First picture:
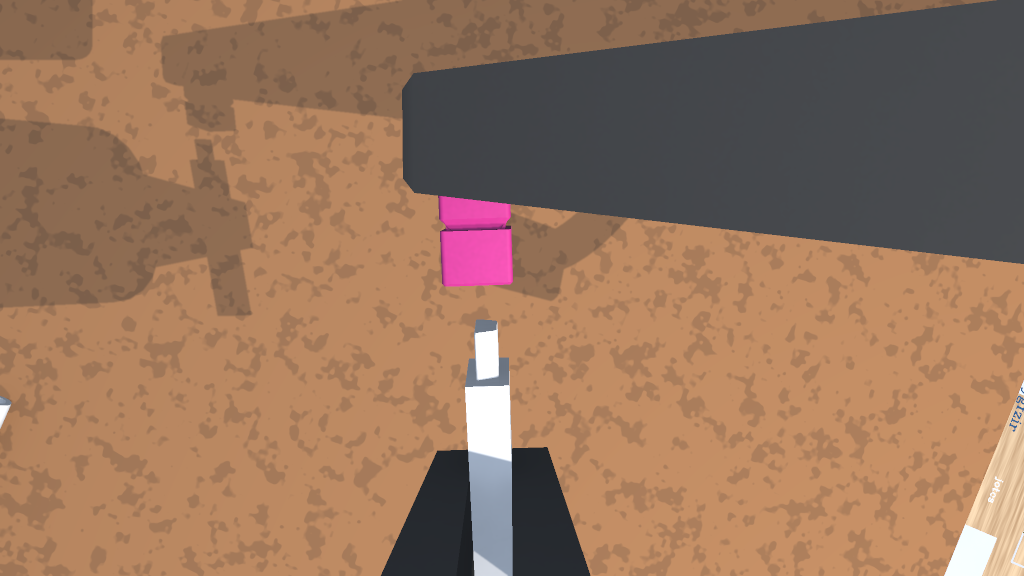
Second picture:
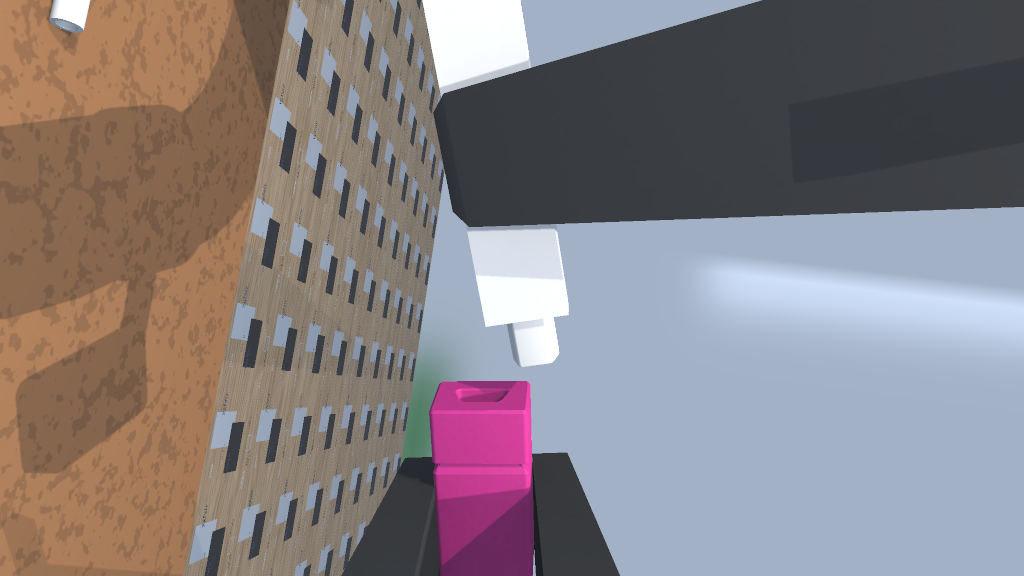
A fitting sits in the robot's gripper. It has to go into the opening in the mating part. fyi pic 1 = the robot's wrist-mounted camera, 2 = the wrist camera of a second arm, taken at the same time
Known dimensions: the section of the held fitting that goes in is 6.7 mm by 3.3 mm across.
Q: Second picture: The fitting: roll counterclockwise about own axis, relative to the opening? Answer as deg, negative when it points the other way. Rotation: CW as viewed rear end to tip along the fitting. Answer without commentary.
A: 0
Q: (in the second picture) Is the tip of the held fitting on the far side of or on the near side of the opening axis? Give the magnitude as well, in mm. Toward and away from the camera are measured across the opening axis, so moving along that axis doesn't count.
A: near side, 1.7 mm
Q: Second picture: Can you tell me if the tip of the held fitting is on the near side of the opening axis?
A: yes
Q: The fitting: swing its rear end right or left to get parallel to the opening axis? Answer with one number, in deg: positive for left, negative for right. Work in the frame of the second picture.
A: -8
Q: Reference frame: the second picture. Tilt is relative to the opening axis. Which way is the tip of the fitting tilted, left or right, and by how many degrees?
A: Right, 8 degrees
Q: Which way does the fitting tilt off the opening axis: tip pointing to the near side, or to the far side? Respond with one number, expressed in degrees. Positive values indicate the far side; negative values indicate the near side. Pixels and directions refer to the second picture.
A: -1
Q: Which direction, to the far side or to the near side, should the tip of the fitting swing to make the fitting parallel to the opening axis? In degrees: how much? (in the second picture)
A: far side, 1°
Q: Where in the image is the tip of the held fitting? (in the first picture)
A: (486, 325)
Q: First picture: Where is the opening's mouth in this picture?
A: (479, 280)
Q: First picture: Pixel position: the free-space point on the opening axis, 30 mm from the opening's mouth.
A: (486, 463)
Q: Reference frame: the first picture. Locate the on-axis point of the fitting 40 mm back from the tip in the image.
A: (495, 560)
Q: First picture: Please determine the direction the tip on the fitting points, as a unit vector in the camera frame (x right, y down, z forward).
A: [-0.03, -0.97, -0.26]
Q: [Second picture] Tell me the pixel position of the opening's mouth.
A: (481, 395)
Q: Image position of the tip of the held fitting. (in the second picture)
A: (536, 360)
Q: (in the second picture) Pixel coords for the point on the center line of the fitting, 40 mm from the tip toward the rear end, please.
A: (485, 73)
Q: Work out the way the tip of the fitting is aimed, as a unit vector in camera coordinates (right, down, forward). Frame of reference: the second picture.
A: [0.17, 0.95, 0.28]
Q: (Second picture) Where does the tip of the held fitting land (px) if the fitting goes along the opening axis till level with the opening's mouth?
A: (537, 398)
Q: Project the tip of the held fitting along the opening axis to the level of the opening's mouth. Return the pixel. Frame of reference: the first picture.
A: (484, 286)
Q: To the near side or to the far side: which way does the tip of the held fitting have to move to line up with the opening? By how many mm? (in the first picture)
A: far side, 8.2 mm
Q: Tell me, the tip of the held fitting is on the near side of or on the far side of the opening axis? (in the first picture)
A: near side
